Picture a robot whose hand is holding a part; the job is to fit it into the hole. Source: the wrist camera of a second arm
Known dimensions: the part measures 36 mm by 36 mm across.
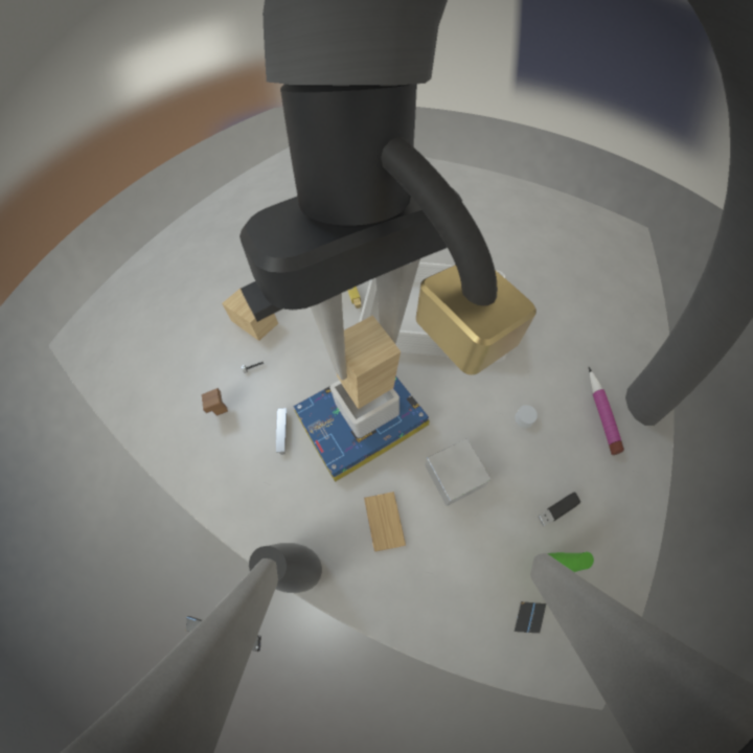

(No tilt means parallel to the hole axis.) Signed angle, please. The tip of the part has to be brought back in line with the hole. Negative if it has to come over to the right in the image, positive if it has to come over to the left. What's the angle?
-4°

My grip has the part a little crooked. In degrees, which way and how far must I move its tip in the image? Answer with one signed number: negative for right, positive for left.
-4°

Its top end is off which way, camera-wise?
Toward the camera.

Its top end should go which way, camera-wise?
Away from the camera.

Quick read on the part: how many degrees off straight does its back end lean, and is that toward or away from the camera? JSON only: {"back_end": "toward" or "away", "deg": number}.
{"back_end": "toward", "deg": 10}

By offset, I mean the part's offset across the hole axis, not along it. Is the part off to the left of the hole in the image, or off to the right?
It's off to the right.

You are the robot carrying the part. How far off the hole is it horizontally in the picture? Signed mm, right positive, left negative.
+2.5 mm

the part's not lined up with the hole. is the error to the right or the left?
to the right
